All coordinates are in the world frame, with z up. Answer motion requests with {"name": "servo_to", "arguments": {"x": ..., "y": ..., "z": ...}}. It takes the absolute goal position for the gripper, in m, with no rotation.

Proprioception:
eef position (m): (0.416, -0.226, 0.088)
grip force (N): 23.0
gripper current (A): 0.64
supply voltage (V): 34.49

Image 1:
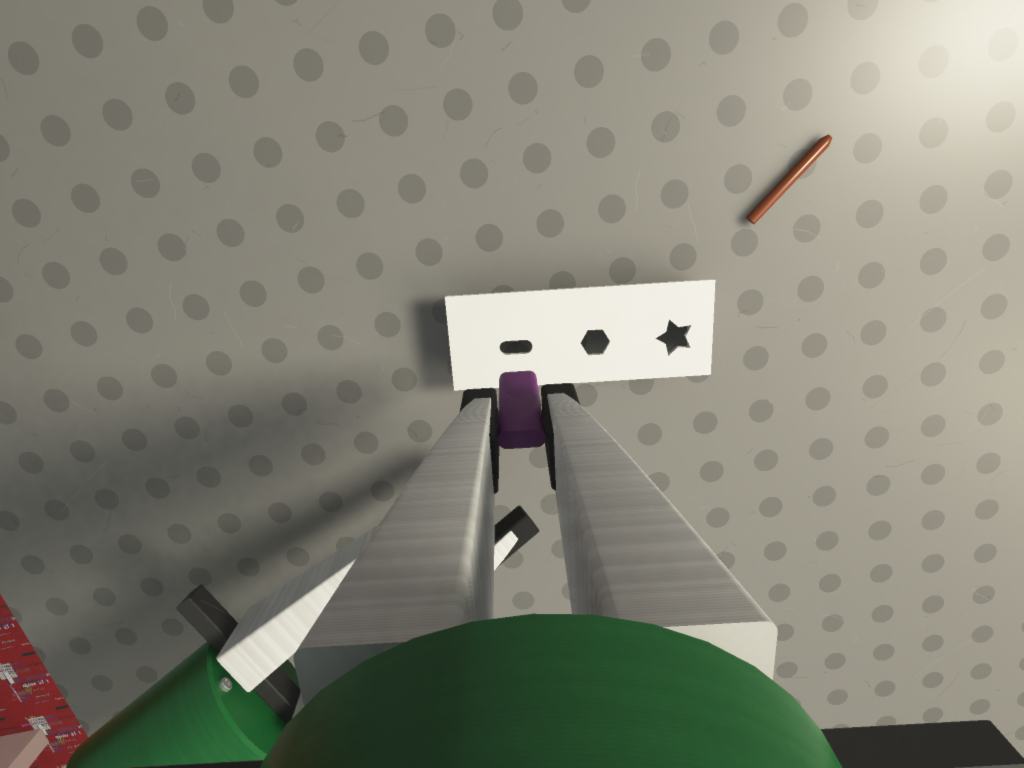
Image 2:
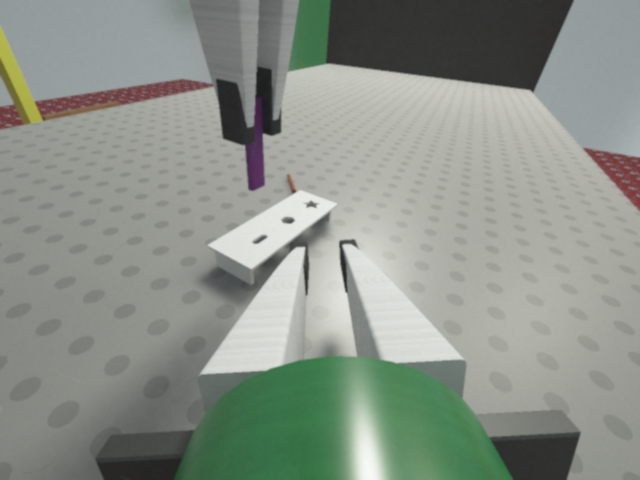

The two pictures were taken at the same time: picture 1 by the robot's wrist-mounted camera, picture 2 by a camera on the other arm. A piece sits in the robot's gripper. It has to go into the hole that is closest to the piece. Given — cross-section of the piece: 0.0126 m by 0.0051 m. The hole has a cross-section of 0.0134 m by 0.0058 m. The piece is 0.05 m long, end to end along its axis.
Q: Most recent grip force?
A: 23.0 N
